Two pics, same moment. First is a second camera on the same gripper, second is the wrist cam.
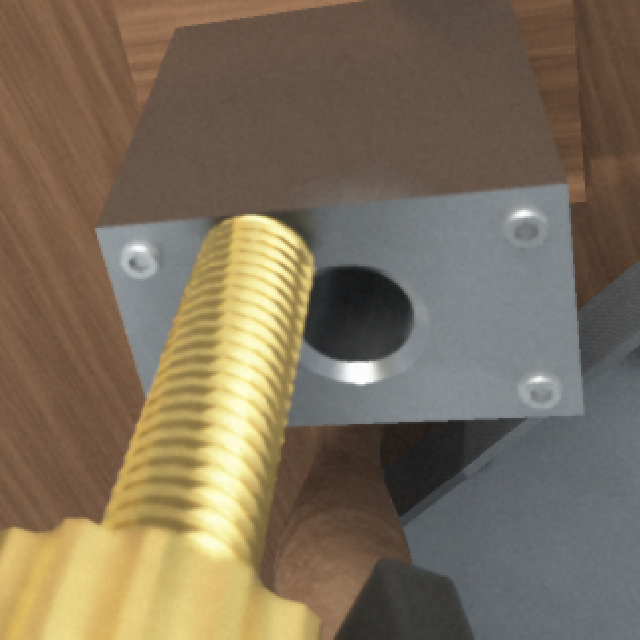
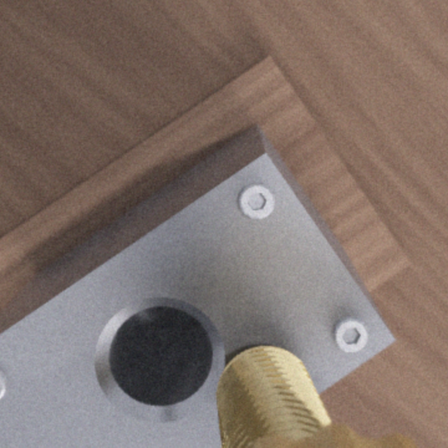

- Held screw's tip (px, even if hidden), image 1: [256, 262]
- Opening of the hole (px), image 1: [353, 325]
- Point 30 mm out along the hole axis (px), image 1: [349, 491]
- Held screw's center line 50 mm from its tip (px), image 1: [176, 559]
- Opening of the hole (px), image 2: [160, 360]
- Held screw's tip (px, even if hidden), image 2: [263, 391]
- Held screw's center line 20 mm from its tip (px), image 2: [276, 439]
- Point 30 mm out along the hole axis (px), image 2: [140, 434]
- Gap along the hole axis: 2 mm
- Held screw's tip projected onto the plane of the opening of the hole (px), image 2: [263, 386]
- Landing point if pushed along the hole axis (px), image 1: [258, 252]

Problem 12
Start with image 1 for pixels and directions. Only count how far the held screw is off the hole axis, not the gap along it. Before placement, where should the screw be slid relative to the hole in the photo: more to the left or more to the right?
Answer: It should be slid more to the right.

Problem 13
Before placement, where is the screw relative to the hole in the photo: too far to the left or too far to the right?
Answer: It's too far to the left.

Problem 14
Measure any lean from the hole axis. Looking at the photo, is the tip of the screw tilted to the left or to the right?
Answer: To the right.

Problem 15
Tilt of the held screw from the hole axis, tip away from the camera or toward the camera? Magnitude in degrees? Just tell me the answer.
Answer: Away, 1 degree

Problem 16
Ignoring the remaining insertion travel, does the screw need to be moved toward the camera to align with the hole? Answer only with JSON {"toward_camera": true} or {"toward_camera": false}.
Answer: {"toward_camera": false}

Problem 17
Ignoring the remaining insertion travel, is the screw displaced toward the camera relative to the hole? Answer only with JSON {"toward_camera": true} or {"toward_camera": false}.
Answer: {"toward_camera": true}
